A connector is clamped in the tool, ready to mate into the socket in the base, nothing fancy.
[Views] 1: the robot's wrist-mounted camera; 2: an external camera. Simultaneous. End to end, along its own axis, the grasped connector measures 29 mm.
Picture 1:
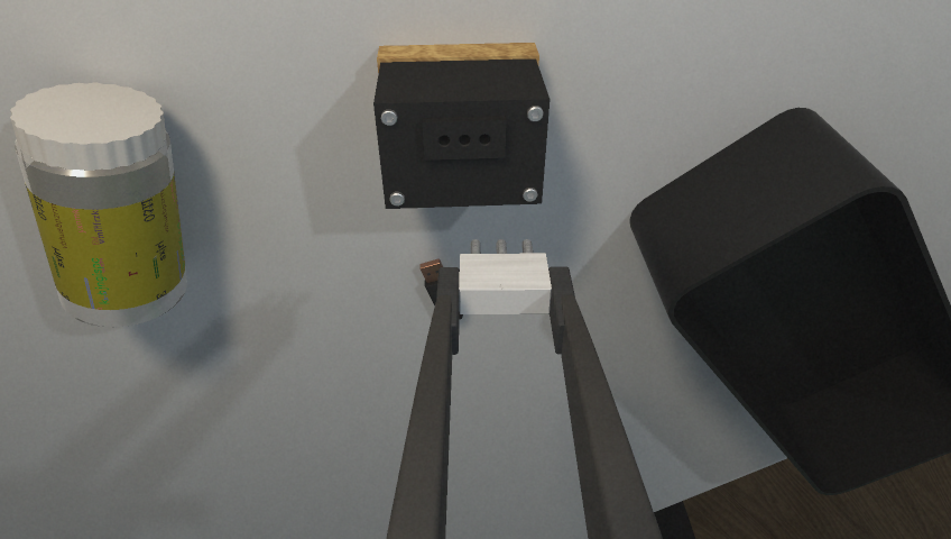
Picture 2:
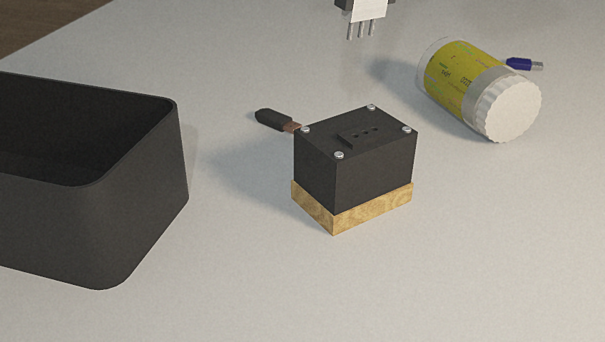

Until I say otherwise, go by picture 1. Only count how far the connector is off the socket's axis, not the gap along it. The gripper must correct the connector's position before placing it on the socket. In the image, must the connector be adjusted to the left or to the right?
To the left

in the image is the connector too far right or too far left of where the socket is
too far right

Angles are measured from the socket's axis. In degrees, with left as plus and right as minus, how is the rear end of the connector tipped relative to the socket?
+3°

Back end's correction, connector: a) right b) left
a

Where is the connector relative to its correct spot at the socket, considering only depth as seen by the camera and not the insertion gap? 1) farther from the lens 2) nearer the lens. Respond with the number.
1

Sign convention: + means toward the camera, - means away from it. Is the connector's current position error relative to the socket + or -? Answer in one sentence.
The error is -.

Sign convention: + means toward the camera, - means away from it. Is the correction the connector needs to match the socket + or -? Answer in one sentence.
The correction is +.

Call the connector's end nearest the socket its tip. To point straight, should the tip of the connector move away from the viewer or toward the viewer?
toward

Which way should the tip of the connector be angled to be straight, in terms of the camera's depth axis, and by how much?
Toward the camera, 4°
